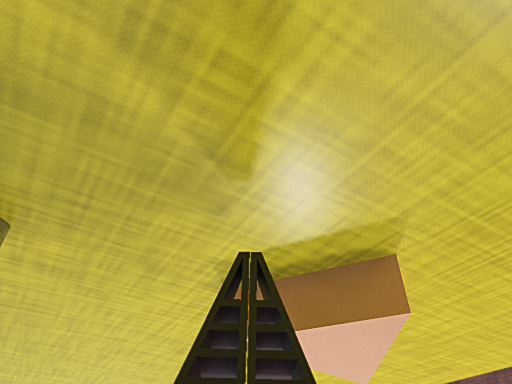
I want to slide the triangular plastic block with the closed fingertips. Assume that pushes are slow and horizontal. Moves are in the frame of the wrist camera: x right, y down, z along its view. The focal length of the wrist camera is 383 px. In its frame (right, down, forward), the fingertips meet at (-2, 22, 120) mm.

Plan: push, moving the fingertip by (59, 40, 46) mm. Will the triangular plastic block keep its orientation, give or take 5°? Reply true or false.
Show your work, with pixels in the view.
The push goes from (249, 261) to (388, 335).
In the view, it goes mostly right.
The center of mass is at (329, 325). Projected to the push's height, it's at (330, 341).
The push's line passes above the center of mass.
Pushing right, above the center of mass, turns it clockwise.
Answer: false
